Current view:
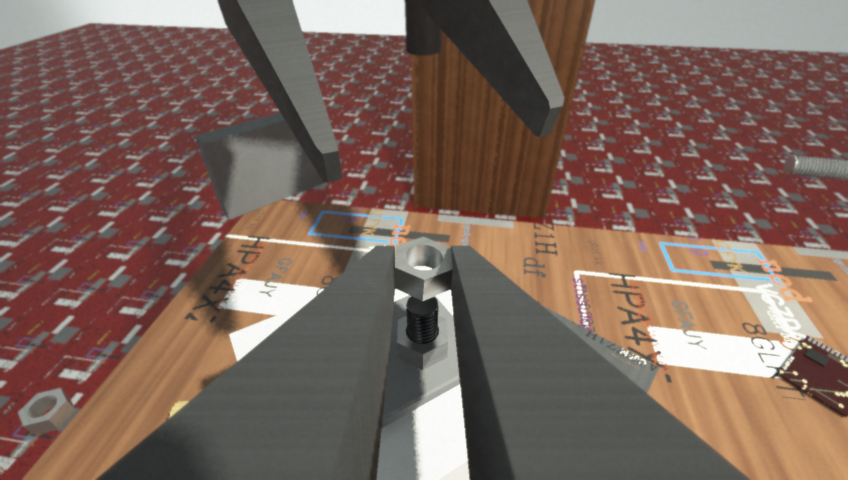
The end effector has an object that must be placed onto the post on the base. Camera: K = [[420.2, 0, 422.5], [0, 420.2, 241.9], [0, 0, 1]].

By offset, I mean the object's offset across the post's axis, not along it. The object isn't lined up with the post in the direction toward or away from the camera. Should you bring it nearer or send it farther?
Nearer
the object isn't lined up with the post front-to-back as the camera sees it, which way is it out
back, away from the camera
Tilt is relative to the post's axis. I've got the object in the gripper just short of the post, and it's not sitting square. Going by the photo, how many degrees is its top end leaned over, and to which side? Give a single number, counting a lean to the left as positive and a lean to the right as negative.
-3.4°
